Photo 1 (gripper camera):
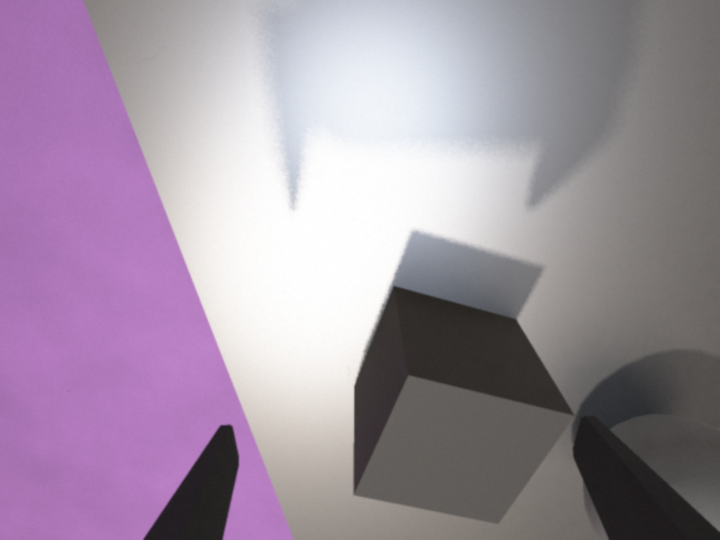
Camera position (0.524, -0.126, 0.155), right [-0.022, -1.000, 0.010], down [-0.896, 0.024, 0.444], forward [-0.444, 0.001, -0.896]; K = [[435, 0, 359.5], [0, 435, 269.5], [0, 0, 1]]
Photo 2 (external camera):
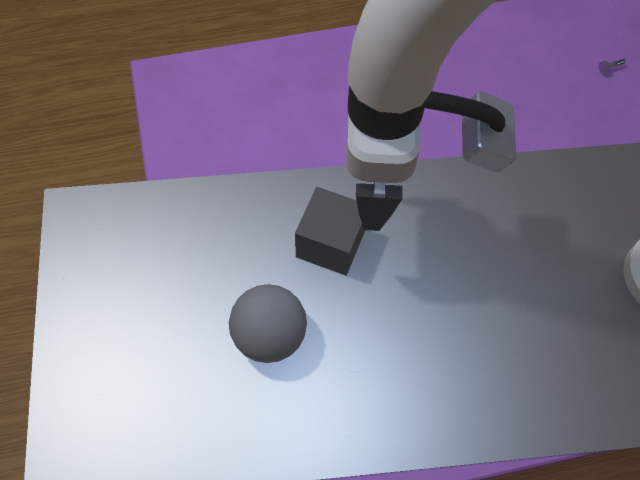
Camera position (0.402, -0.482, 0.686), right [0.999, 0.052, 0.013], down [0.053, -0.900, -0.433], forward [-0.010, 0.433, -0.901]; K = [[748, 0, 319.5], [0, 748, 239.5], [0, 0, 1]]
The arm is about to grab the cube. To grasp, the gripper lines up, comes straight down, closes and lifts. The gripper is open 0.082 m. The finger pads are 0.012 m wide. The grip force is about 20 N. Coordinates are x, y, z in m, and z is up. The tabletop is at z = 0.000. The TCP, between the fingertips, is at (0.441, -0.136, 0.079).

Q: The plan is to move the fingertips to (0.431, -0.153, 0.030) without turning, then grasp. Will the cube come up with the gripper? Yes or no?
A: Yes

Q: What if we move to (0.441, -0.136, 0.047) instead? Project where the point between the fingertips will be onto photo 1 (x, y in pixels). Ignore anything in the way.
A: (395, 355)

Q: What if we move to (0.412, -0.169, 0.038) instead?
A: (486, 404)
